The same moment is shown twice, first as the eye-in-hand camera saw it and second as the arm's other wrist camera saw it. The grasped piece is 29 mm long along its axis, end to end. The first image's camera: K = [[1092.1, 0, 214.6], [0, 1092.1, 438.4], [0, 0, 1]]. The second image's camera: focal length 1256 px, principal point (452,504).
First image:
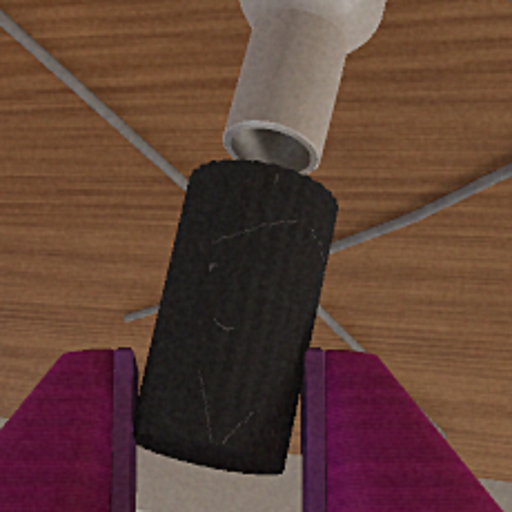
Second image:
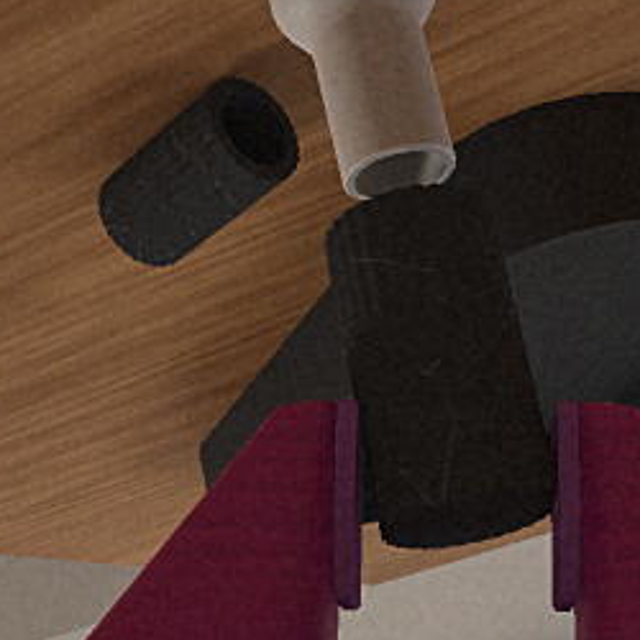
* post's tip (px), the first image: (270,151)
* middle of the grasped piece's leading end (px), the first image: (263,194)
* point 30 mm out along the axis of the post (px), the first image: (204,403)
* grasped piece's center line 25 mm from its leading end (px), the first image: (215,414)
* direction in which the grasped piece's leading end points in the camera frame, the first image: [0.21, -0.96, 0.17]
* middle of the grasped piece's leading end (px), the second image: (408,231)
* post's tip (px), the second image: (400,175)
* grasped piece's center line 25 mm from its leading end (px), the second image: (461,474)
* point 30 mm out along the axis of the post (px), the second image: (473,470)
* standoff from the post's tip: 5.6 mm
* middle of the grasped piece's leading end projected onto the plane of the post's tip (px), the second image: (395,179)
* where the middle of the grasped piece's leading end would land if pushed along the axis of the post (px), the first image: (275,150)
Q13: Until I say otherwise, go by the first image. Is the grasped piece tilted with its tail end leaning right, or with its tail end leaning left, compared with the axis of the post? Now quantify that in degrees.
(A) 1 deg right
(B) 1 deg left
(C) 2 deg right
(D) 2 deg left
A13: C
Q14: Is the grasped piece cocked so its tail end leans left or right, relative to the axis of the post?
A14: right
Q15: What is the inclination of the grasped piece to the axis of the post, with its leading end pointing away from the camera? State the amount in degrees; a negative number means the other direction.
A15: -5
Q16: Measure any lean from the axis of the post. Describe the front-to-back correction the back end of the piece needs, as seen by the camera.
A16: Leaning toward the camera
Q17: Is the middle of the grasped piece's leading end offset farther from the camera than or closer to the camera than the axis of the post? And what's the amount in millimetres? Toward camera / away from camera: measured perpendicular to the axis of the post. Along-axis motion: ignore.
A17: closer, 0.6 mm
